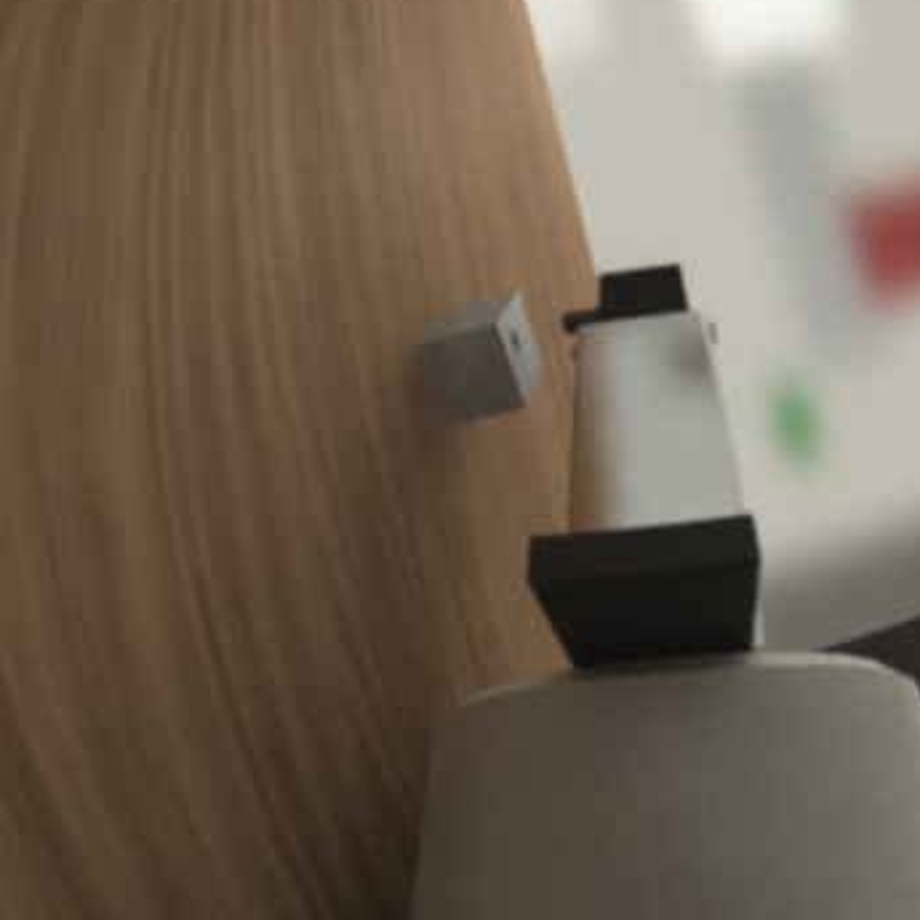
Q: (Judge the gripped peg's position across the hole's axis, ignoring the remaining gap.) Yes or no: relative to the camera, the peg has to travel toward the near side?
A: Yes

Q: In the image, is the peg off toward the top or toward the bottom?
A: Top

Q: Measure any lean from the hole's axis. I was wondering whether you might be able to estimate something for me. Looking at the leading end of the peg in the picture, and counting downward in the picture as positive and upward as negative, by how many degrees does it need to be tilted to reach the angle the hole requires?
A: +7.8°

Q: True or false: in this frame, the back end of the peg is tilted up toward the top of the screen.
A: False

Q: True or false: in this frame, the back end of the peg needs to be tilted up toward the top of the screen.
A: True
